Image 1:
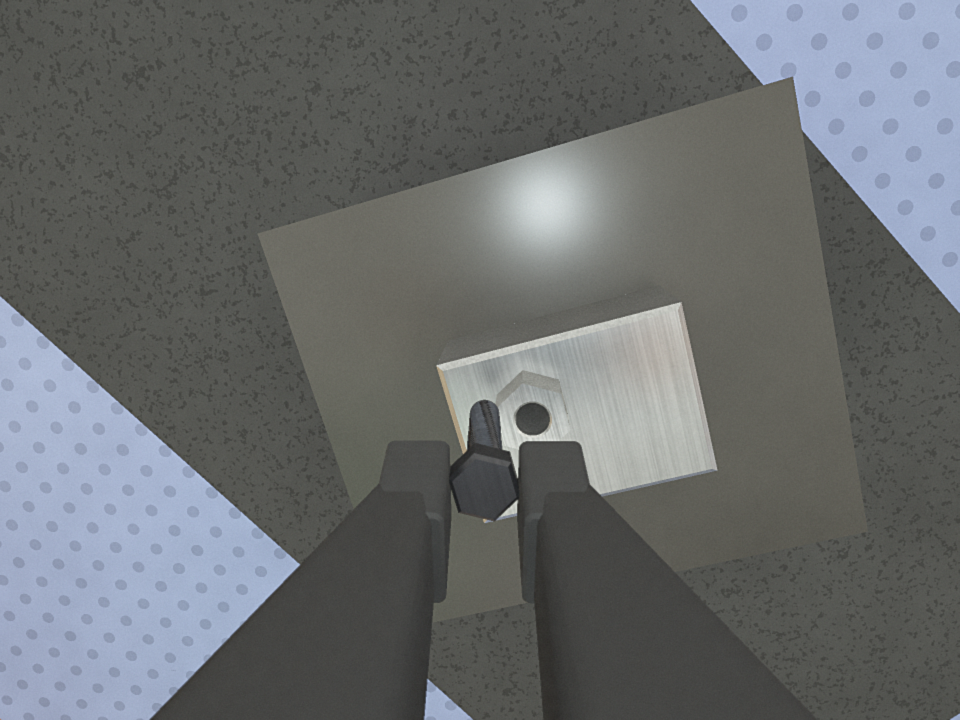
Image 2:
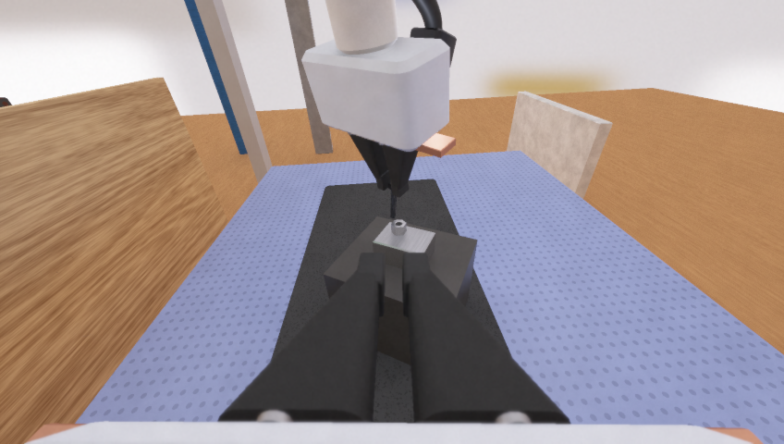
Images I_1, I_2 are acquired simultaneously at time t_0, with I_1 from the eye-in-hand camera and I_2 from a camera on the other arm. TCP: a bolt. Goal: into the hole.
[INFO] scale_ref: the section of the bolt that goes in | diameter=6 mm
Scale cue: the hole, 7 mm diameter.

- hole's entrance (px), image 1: (532, 420)
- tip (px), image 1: (484, 413)
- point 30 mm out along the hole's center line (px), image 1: (534, 482)
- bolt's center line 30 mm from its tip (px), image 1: (484, 468)
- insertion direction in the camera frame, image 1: [0.06, -0.25, 0.97]
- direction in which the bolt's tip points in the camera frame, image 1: [0.01, -0.21, 0.98]
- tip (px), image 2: (393, 216)
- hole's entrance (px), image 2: (398, 223)
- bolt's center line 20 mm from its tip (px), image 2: (393, 199)
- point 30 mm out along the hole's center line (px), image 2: (397, 197)
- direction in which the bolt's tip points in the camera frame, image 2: [-0.03, 0.82, 0.57]
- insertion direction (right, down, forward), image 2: [0.04, 0.83, 0.56]
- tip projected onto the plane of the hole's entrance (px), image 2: (393, 219)
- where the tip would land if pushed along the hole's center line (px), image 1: (485, 408)
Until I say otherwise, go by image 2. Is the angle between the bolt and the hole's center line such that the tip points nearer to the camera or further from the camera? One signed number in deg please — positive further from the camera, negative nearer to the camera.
0
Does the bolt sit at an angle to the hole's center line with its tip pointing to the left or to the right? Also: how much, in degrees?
left, 4°
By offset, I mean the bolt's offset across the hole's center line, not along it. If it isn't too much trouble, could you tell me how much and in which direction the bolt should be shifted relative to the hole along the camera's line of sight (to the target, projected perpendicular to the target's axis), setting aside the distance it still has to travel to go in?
7.9 mm toward the camera
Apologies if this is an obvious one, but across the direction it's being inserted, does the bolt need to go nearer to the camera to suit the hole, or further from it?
nearer
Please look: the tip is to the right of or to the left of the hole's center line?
left
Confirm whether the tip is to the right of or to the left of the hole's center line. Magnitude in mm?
left, 5.5 mm
